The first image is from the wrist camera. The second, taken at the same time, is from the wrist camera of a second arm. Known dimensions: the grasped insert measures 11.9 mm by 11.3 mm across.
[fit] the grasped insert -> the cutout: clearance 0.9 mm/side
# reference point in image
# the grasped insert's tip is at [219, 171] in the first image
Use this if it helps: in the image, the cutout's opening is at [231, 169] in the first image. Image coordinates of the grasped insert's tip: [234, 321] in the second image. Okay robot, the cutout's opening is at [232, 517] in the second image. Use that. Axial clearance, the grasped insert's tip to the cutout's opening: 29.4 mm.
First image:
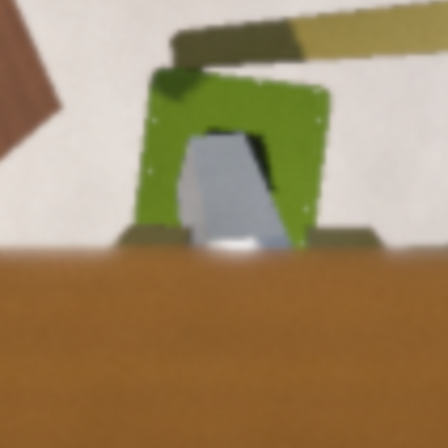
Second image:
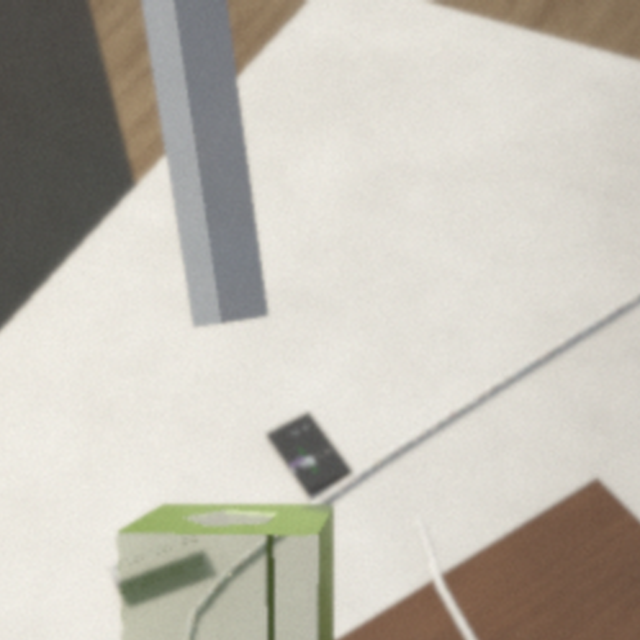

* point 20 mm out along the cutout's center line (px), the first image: [230, 175]
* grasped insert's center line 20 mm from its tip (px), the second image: [213, 177]
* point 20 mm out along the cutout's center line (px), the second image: [229, 386]
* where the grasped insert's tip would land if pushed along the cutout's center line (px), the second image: [238, 516]
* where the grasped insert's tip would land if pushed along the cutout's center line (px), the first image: [221, 163]
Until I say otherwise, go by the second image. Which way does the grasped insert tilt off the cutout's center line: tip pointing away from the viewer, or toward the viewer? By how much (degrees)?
2.8° away
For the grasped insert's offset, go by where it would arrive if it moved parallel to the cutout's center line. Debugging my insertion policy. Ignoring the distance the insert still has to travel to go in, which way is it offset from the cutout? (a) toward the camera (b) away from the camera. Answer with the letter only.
b
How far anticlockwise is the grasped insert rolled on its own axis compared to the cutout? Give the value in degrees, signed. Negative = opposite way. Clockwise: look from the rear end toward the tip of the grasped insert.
+11.2
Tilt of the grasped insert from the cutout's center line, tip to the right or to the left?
right
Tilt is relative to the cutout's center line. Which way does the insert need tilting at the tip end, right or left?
Left
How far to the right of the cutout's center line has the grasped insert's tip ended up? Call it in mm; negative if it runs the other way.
+1.0
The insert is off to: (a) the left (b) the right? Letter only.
b
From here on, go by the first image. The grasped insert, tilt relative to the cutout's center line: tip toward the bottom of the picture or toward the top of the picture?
up
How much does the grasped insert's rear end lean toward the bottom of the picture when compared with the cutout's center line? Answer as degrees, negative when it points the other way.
+7.1
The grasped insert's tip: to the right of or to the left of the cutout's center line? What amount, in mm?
1.6 mm left
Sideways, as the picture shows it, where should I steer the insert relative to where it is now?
Further right
